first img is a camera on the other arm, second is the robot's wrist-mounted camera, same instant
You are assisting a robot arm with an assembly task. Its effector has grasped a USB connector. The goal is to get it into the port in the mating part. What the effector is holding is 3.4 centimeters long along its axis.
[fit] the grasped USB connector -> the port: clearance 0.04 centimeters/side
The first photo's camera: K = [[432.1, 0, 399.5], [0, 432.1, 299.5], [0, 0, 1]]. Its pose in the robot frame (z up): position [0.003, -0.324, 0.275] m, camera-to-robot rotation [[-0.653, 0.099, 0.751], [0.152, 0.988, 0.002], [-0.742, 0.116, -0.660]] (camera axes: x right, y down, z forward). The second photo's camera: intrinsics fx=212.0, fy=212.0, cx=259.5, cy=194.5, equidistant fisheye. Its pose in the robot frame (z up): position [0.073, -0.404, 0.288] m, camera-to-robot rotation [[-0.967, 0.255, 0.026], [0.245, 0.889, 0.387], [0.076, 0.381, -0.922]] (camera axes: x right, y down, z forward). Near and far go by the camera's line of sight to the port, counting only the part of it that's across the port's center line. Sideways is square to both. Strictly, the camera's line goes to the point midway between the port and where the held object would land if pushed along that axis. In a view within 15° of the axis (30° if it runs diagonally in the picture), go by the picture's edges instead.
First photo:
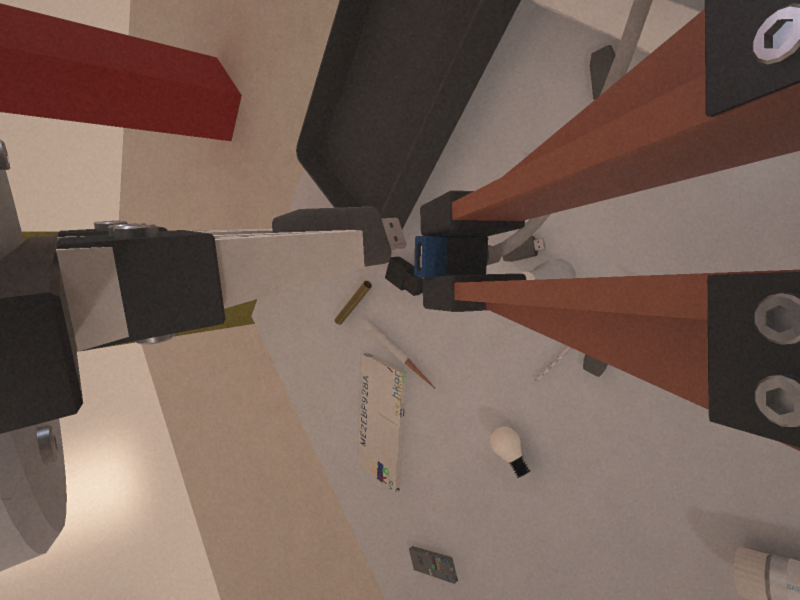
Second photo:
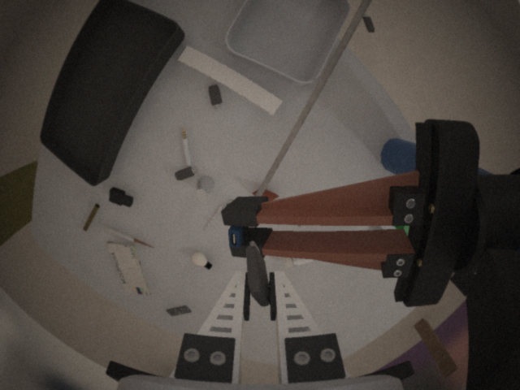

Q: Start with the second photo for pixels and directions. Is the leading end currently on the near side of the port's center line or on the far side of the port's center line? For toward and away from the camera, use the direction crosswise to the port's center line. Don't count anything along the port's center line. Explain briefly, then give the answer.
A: The second photo: leading end at (254, 246), port at (233, 239)
The first photo: leading end at (400, 233), port at (419, 256)
Let g be the gap along the axis, d the offset away from the second photo's camera, and s the offset to the right in the second photo
s ≈ 12.1 mm
In the second photo it looks -1.9 mm out along the axis: 0.63 g + 0.78 d - 0.06 s = -1.9
In the first photo it looks -6.3 mm across the axis (down is positive): 0.88 d + 0.47 s = -6.3
Solving: g = 15.0 mm, d = -13.6 mm
So: Near side

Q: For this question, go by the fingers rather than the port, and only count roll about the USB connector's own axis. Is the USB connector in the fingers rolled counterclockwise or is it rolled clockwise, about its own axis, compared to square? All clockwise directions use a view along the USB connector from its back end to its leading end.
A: Counterclockwise

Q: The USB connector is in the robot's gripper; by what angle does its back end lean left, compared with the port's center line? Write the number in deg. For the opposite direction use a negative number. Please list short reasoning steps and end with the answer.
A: Leading end at (254, 246)
30 mm back along its center line: (260, 292)
If it were straight, that would be at (238, 288)
The difference has a component of 21.1 px right
At about 2.48 px/mm, that's 21.1 / 2.48 = 8.5 mm
Its back end leans asin(8.5 / 30) = 16° that way, so its leading end points left
So: -16

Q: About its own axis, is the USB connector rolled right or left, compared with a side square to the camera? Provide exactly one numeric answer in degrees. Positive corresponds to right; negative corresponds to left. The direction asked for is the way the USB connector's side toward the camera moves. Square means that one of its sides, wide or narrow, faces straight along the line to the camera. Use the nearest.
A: -20

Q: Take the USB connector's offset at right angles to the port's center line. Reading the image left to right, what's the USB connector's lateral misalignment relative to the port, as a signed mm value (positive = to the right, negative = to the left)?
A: +12.1 mm

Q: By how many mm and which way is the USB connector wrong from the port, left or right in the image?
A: 12.1 mm right

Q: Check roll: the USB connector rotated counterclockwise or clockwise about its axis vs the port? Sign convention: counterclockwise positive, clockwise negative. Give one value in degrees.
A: 24
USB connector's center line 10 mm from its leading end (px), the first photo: (370, 235)
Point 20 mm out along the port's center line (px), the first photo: (358, 258)
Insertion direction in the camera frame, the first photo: [0.89, -0.07, 0.44]
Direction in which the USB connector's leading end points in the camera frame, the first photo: [0.73, -0.17, 0.66]
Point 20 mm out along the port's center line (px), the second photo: (222, 260)
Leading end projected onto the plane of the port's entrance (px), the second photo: (260, 231)
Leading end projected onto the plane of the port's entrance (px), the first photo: (448, 233)

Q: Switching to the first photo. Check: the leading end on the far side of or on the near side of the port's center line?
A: Near side

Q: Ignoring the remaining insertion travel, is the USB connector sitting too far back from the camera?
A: No.
